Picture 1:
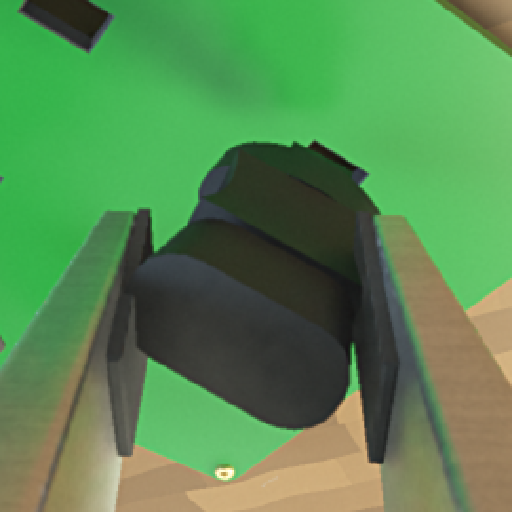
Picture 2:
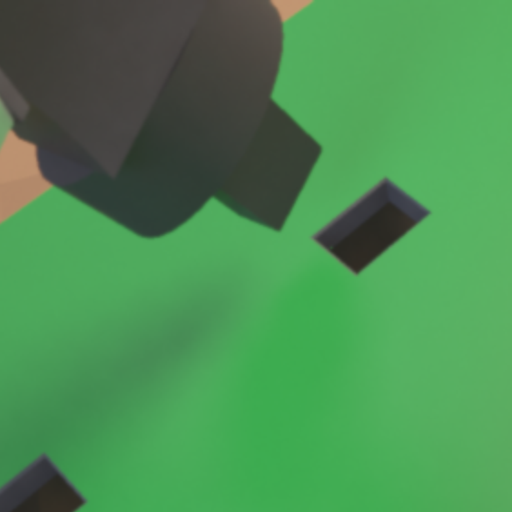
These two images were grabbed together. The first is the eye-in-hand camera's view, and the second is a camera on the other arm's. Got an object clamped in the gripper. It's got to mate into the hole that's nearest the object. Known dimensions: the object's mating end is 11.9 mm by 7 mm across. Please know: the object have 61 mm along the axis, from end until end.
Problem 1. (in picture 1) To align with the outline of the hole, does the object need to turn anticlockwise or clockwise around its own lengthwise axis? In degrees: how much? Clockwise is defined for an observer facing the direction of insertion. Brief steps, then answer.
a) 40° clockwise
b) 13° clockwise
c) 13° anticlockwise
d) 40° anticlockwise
Across its tip, its midline runs from (287, 156) to (342, 186)
Matched to the hole, that would run from (291, 151) to (338, 191)
So it's rolled about 13° anticlockwise
Answer: b
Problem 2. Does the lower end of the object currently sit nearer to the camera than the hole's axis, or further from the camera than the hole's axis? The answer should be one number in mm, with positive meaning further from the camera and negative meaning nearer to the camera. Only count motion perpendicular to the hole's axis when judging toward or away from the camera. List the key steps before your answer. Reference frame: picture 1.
Picture 1: tip at (315, 171), hole at (327, 172)
Picture 2: tip at (282, 184), hole at (371, 225)
Let g be the gap along the axis, d the offset away from picture 1's camera, and s the offset to the right in picture 1
s ≈ -2.3 mm
In picture 1 it looks -0.3 mm out along the axis: 0.63 g + 0.78 d + 0.01 s = -0.3
In picture 2 it looks 7.1 mm out along the axis: 0.63 g - 0.2 d + 0.75 s = 7.1
Solving: g = 11.1 mm, d = -9.3 mm
Answer: -9.3
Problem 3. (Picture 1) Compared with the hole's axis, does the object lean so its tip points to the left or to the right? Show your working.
Tip at (315, 171)
50 mm back along its center line: (253, 300)
If it were straight, that would be at (331, 406)
The difference has a component of 66.0 px to the left
At about 7.77 px/mm, that's 66.0 / 7.77 = 8.5 mm
Its rear end leans asin(8.5 / 50) = 10° that way, so its tip points to the right
Answer: right
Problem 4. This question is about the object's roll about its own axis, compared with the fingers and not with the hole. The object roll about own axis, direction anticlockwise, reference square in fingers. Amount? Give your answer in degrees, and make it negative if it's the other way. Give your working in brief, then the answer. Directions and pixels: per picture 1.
Across its tip, its midline runs from (287, 156) to (342, 186)
Square in the fingers, that would run from (284, 168) to (346, 174)
So it's rolled about 25° clockwise
Answer: -25
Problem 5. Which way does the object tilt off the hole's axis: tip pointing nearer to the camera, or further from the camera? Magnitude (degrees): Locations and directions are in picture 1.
further, 21°
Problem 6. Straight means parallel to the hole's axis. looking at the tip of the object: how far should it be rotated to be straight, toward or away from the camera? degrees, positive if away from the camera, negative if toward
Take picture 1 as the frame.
-21°
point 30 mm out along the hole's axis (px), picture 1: (337, 282)
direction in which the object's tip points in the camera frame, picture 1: [0.25, -0.33, 0.91]
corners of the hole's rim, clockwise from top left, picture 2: (313, 237), (385, 179), (428, 212), (356, 273)
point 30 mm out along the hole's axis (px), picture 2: (330, 47)
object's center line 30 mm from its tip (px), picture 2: (99, 31)
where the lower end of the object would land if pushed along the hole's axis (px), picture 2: (302, 239)
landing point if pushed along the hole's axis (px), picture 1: (312, 134)
